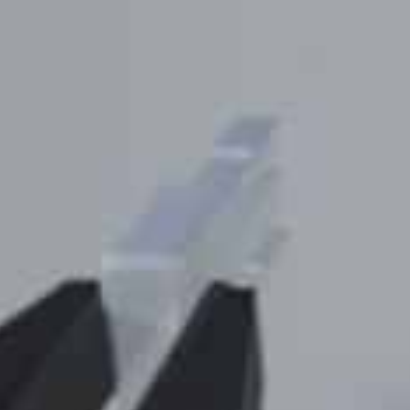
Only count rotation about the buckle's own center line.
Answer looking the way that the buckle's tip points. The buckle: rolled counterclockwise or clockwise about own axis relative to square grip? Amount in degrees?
0 degrees
